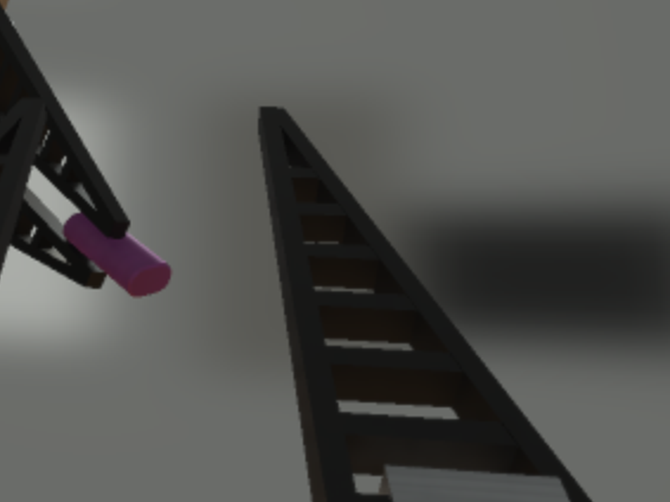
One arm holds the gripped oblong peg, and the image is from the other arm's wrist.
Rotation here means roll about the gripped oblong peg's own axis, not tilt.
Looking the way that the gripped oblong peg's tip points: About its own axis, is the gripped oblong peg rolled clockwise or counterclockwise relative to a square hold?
clockwise

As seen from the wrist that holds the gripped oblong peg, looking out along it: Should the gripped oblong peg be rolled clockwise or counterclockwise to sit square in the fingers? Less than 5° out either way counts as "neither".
counterclockwise

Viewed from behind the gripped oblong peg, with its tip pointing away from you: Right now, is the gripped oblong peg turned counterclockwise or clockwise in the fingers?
clockwise

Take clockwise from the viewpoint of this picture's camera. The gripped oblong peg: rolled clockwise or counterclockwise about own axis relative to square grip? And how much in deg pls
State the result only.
18° counterclockwise
